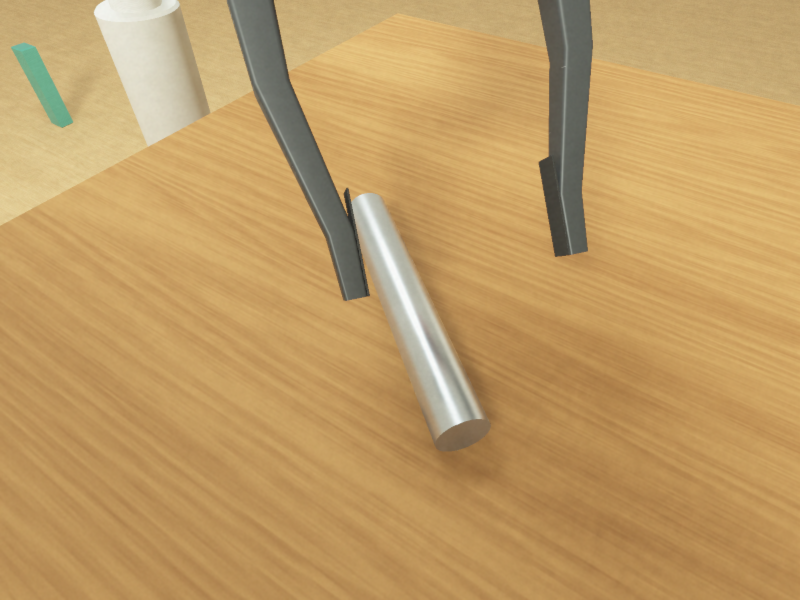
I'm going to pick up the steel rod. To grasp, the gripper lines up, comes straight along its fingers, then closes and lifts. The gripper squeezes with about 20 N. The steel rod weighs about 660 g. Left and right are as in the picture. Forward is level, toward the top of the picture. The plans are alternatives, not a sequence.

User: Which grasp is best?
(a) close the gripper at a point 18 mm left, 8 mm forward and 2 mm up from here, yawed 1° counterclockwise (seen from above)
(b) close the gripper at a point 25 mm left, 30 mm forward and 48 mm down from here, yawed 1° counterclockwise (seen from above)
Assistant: (b)

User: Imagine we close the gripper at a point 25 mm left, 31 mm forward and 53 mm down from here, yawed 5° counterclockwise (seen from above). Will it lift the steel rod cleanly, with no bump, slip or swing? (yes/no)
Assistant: yes

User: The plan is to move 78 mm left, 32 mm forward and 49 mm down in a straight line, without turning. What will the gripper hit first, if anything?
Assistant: The steel rod

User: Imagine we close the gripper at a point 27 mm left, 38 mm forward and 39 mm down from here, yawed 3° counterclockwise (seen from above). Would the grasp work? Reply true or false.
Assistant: false

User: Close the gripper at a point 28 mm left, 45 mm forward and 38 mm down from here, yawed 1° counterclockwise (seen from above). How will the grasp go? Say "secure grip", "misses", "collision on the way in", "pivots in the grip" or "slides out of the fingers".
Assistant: slides out of the fingers

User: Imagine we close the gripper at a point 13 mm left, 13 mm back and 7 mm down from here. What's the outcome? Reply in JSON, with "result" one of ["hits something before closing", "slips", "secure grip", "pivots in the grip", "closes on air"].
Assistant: {"result": "closes on air"}

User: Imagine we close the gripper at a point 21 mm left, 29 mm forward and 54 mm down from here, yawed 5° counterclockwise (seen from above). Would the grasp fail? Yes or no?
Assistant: No

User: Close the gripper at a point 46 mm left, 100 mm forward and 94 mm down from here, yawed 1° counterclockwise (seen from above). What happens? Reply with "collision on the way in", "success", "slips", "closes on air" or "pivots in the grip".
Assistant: collision on the way in

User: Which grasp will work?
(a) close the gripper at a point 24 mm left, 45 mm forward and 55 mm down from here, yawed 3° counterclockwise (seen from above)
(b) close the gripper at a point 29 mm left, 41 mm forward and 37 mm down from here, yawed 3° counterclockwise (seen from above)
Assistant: (a)

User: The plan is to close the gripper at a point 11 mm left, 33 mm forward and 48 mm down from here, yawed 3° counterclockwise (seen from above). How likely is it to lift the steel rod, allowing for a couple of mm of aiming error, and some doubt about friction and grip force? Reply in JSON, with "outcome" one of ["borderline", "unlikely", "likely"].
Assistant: {"outcome": "likely"}
